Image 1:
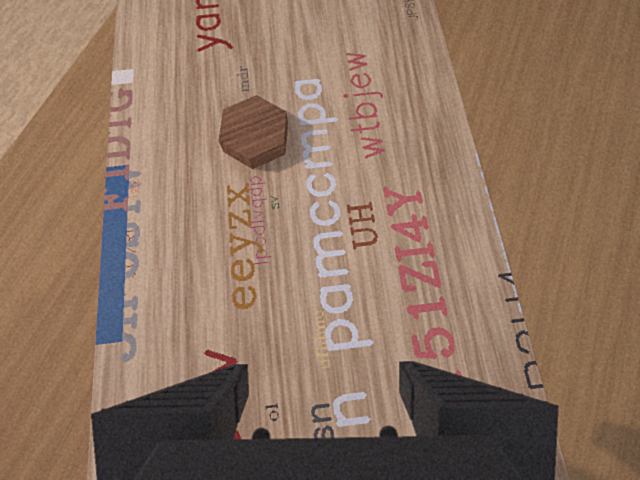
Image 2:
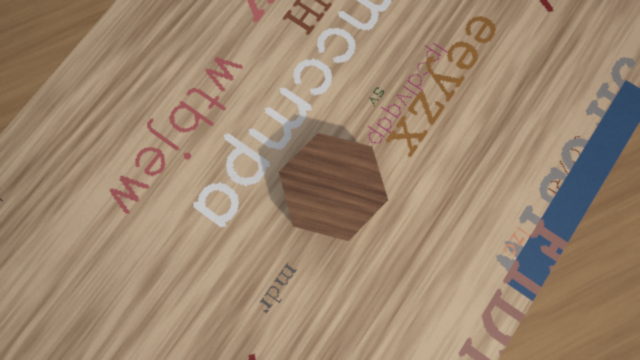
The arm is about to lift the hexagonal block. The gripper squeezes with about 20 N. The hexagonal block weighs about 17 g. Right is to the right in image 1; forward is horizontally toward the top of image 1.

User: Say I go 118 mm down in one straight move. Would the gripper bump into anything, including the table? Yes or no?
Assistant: Yes
